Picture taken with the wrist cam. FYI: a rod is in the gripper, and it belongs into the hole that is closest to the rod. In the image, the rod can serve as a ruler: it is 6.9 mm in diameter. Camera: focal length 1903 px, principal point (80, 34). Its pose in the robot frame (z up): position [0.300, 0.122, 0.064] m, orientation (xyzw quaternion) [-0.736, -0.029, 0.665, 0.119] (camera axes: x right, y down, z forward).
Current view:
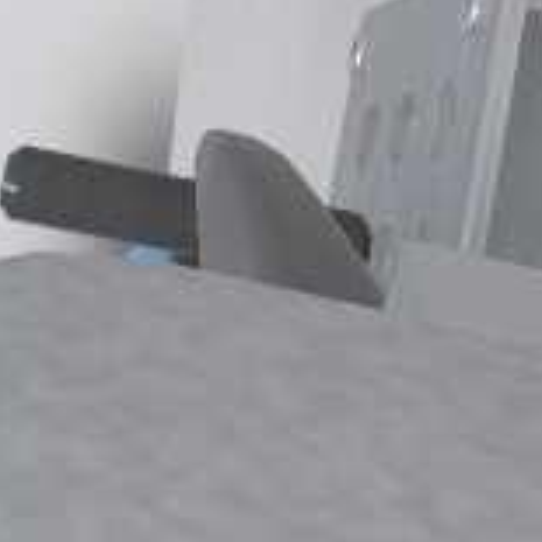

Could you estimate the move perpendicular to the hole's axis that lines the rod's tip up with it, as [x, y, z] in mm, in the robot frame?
[-0.4, -0.6, 0.0]

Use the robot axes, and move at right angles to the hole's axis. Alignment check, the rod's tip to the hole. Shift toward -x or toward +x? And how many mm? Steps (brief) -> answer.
Move toward the bottom of the picture ≈ 0.6 mm, along [-0.05, -1.00, 0.00]
Move further from the camera ≈ 0.3 mm, along [-1.00, 0.05, 0.00]
x: 0.6 × -0.05 + 0.3 × -1.0 = -0.3 mm
Final answer: 0.3 mm -x

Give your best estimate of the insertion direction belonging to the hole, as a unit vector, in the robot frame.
[0.00, 0.00, -1.00]

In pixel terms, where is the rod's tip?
(364, 251)

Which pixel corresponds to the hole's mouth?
(378, 261)

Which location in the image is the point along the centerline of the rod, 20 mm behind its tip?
(150, 208)

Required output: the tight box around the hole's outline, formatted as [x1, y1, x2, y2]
[365, 223, 390, 299]

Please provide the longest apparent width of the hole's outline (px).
78

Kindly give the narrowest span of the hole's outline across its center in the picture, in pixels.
20

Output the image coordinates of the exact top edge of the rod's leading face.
(368, 227)

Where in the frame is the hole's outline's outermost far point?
(368, 259)

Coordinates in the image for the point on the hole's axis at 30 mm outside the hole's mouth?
(57, 193)

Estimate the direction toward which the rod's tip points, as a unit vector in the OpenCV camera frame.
[0.98, 0.20, 0.09]

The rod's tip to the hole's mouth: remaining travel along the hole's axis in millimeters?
1.5 mm

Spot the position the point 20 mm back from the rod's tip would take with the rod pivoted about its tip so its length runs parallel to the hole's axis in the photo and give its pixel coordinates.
(150, 206)

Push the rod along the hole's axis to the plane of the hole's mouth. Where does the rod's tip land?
(380, 255)
